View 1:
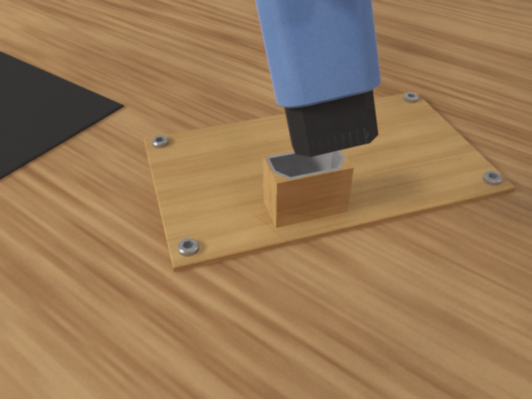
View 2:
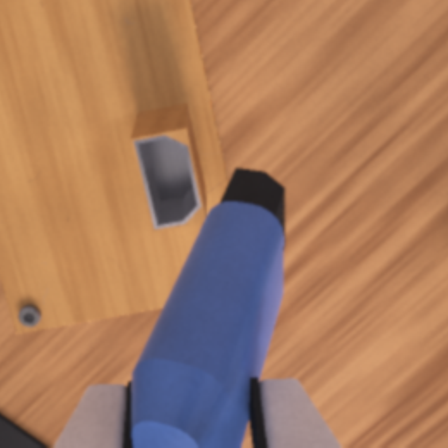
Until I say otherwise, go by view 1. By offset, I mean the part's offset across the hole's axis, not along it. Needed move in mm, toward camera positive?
-18 mm
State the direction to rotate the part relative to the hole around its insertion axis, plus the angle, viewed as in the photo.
counterclockwise, 10.3°
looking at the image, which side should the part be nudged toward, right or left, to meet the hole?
left
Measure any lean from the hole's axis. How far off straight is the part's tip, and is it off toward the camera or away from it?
15.4°, toward the camera
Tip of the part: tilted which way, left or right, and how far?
14.1° to the right
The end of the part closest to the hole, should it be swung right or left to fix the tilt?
It should be swung left.
